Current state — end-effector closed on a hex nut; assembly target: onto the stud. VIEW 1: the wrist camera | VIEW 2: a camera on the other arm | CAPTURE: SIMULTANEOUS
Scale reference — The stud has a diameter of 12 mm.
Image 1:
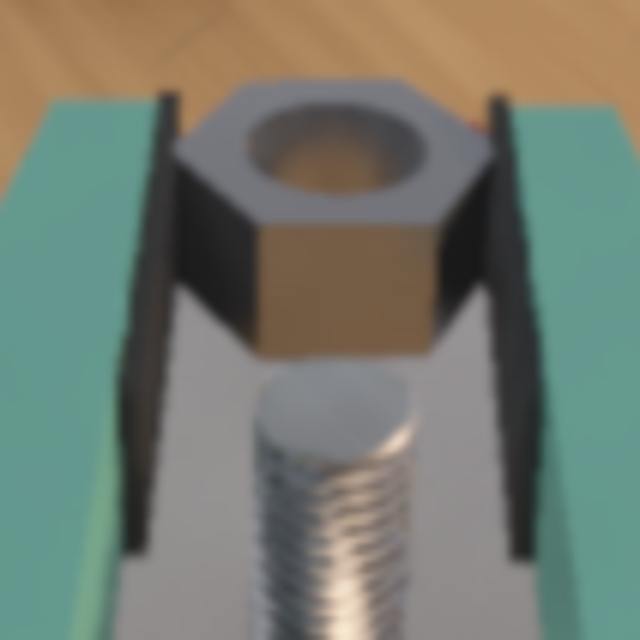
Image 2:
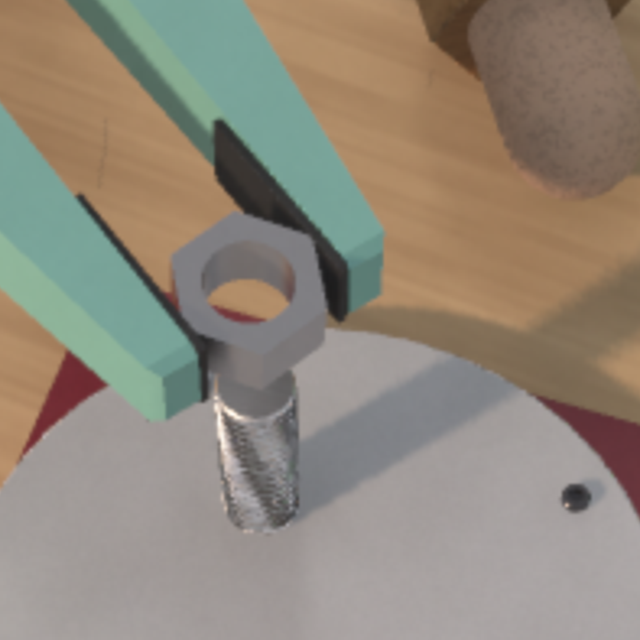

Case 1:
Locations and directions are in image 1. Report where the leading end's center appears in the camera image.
(331, 278)
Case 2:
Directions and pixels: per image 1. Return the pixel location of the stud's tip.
(336, 404)
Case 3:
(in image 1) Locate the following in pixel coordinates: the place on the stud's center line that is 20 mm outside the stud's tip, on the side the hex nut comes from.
(346, 172)
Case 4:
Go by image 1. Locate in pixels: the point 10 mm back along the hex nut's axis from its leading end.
(335, 149)
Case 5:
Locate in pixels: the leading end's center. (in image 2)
(247, 319)
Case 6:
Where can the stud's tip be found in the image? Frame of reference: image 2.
(255, 385)
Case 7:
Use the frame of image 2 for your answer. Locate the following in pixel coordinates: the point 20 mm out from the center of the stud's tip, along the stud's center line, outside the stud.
(251, 306)
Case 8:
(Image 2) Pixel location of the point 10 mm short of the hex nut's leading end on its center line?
(248, 282)
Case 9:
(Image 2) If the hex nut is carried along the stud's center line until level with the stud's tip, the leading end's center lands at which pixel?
(250, 369)
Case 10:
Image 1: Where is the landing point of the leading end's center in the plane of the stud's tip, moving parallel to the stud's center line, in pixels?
(325, 428)
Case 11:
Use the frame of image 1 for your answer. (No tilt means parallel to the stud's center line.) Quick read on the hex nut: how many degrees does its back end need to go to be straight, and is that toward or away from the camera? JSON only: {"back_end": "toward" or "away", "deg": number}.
{"back_end": "toward", "deg": 5}
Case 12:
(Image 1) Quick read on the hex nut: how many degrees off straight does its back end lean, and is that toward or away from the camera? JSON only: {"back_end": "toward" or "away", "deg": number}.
{"back_end": "away", "deg": 5}
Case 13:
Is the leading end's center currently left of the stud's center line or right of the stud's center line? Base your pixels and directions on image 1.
left
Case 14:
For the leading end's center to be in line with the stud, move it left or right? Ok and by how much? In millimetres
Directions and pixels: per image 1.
0.8 mm right
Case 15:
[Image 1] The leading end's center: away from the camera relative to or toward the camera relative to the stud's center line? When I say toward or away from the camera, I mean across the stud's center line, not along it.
toward
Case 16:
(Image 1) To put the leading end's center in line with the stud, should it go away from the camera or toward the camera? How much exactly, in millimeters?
2.5 mm away
